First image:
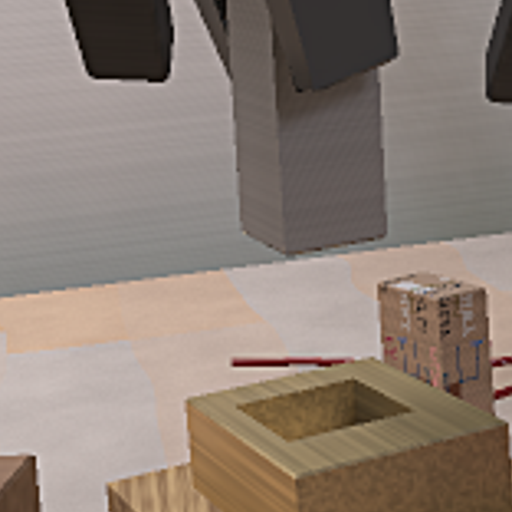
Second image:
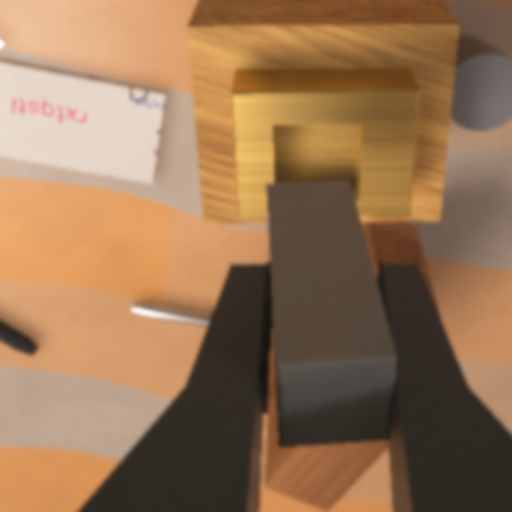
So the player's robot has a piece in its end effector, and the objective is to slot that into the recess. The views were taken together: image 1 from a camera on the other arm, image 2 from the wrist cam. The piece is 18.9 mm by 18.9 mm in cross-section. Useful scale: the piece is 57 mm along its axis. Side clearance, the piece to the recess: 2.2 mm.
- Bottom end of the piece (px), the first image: (313, 236)
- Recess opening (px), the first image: (323, 408)
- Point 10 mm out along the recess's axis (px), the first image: (318, 350)
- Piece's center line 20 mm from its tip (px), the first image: (306, 121)
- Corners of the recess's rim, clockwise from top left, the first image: (234, 406), (353, 378), (415, 410), (288, 442)
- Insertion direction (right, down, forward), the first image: [0.07, 0.99, 0.09]
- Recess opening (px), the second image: (317, 164)
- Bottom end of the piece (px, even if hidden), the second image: (308, 215)
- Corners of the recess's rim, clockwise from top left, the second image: (272, 125), (362, 124), (359, 200), (274, 201)
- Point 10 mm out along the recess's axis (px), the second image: (318, 182)
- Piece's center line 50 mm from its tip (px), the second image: (331, 374)
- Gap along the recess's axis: 29 mm
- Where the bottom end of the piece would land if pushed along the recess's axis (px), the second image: (306, 157)
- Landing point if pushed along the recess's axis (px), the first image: (326, 401)

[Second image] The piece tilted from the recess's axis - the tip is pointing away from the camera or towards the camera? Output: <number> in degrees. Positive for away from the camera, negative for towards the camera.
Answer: 0

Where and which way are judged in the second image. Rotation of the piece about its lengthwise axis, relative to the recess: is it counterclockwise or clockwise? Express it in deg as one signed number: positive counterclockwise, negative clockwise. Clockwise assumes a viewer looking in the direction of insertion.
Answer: 0

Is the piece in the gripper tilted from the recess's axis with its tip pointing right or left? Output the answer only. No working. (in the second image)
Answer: Left

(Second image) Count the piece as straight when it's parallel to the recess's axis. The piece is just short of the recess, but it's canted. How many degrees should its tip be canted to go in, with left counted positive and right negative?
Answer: -4°

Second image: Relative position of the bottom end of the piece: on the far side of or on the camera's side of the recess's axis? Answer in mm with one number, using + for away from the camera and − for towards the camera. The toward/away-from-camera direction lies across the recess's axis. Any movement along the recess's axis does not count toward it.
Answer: -2

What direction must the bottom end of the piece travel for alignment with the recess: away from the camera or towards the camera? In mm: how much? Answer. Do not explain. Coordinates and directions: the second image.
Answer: Away, 2 mm

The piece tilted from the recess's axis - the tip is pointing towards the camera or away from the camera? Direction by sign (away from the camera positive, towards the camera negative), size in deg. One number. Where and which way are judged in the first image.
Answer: 3

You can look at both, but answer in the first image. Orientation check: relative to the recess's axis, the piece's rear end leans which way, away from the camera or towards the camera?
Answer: Towards
